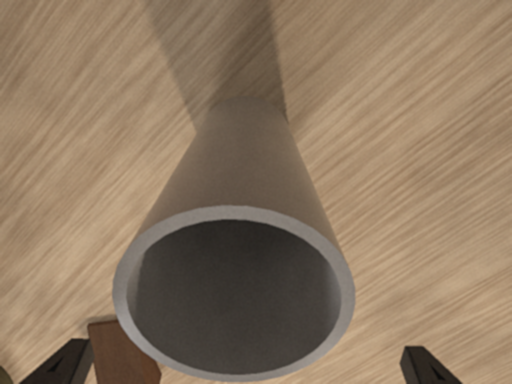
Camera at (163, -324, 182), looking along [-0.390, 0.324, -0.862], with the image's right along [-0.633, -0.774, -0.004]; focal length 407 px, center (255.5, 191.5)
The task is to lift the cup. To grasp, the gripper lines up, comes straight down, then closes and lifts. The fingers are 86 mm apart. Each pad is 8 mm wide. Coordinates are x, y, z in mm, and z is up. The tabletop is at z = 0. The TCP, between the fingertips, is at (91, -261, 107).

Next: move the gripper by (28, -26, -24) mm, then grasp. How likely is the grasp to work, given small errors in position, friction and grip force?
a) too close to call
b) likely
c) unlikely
a
